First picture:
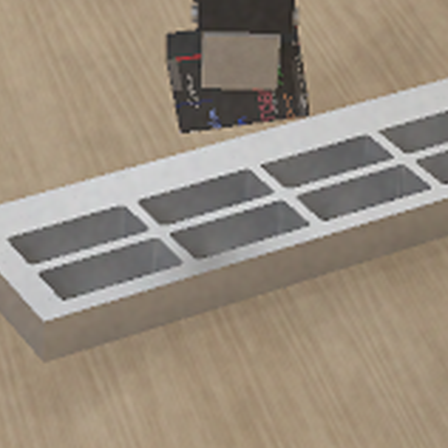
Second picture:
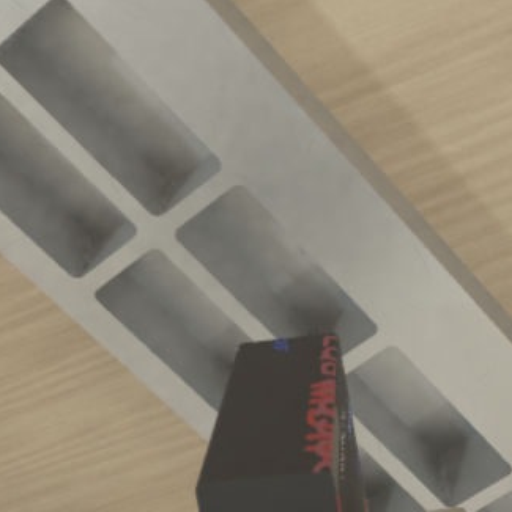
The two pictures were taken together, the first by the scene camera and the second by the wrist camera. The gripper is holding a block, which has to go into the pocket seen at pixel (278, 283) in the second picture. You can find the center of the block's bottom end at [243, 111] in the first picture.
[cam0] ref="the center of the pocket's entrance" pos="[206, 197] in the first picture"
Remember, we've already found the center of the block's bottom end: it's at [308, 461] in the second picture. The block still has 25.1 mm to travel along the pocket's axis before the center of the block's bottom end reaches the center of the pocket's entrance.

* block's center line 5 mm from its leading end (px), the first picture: [241, 95]
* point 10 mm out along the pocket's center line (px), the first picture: [207, 165]
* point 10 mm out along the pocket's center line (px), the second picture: [276, 325]
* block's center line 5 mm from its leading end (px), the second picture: [306, 491]
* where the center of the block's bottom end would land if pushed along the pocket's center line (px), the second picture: [307, 327]
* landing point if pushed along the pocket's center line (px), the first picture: [240, 191]
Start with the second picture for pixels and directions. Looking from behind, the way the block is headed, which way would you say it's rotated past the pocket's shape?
Clockwise.
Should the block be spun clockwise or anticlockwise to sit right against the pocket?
anticlockwise
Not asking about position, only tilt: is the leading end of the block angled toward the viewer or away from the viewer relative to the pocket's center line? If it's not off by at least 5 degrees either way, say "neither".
away
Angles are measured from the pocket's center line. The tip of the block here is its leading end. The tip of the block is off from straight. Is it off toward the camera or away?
away
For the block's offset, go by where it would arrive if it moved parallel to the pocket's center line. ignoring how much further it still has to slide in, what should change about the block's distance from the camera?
make it closer
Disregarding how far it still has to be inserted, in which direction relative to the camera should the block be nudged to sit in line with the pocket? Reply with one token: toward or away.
toward
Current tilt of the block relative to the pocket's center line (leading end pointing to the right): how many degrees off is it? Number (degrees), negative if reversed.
4
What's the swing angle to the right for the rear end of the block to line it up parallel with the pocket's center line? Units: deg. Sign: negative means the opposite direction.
4
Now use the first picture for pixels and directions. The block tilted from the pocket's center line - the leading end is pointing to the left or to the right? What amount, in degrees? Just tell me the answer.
right, 10 degrees
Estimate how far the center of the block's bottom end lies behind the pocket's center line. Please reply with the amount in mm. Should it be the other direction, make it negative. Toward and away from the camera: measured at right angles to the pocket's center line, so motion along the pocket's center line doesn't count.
3.5
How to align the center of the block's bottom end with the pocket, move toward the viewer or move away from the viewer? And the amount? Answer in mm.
toward, 3.5 mm
